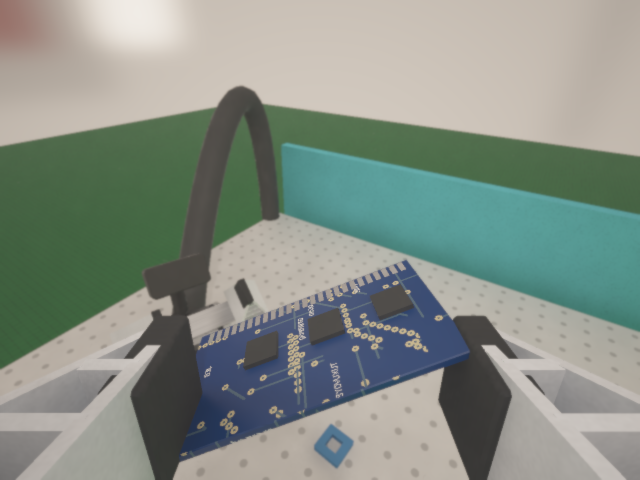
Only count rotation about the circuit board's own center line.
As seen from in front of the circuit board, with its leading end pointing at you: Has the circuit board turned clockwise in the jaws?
yes
